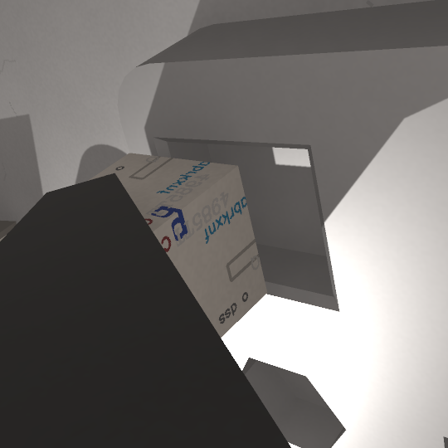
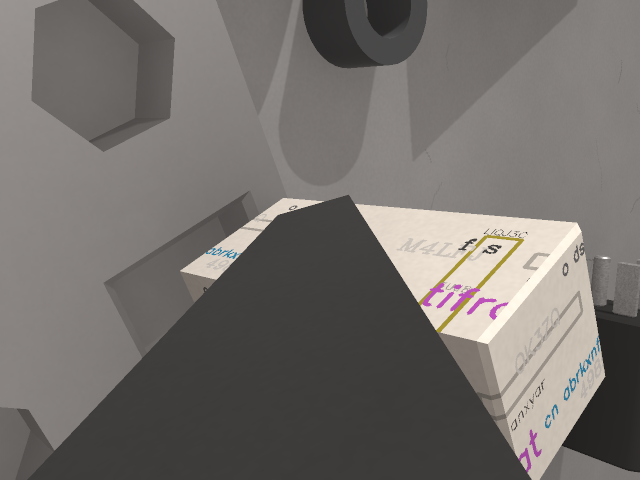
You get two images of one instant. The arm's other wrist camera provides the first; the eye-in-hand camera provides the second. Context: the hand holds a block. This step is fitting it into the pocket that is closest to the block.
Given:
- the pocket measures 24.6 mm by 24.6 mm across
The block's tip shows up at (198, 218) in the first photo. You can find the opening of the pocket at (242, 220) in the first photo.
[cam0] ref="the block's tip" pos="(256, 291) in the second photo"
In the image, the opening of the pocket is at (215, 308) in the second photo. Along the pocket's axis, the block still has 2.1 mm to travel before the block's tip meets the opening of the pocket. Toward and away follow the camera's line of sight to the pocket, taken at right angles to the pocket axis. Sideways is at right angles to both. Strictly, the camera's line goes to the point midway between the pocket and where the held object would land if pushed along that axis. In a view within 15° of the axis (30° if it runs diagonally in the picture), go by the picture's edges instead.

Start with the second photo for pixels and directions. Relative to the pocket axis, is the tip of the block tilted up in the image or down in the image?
down
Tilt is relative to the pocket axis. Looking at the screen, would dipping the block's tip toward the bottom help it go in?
No
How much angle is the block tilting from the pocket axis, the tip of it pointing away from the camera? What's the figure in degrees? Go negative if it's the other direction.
-2
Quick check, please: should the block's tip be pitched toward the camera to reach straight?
No
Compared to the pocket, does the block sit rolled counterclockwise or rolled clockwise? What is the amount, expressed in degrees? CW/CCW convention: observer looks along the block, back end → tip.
0°
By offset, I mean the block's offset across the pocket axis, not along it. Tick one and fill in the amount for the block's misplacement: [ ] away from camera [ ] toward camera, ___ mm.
Away from camera, 5 mm
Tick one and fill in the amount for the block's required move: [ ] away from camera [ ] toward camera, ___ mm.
Toward camera, 5 mm
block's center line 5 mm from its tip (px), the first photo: (178, 234)
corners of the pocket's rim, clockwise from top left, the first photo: (161, 145), (302, 154), (329, 302), (196, 271)
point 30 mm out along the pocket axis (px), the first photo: (115, 339)
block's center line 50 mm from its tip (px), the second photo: (553, 362)
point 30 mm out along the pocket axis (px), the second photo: (350, 358)
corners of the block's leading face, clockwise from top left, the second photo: (182, 271), (279, 203), (317, 306), (233, 381)
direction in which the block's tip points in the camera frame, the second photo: [-0.70, -0.09, 0.71]
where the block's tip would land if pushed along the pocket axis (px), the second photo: (248, 288)
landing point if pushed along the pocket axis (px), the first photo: (205, 211)
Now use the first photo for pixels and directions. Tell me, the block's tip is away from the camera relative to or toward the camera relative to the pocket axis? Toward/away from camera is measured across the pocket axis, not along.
away
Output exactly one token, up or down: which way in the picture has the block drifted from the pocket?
up
